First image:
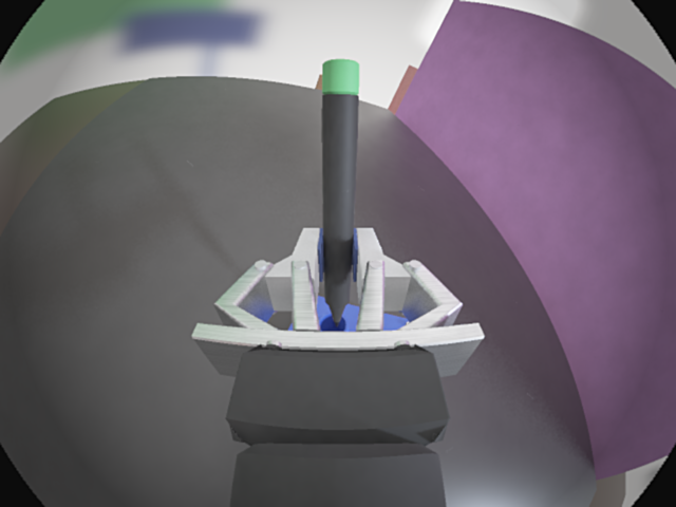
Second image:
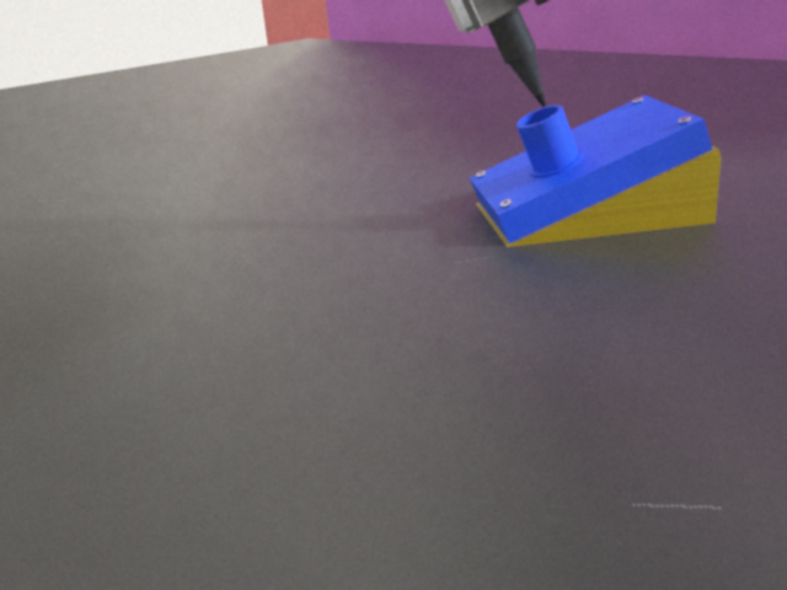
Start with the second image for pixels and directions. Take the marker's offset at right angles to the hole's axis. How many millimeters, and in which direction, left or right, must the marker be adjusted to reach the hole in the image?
3.6 mm, left

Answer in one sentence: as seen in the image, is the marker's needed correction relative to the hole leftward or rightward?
Its needed correction is leftward.

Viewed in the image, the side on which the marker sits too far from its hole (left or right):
Right

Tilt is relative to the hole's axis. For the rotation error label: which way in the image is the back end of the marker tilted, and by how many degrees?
Left, 5°

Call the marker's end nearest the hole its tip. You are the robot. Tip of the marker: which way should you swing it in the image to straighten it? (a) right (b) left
b

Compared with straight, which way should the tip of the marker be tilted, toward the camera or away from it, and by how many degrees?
Away from the camera, 10°

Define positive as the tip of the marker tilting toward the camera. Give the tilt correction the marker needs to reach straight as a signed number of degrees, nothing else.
-10
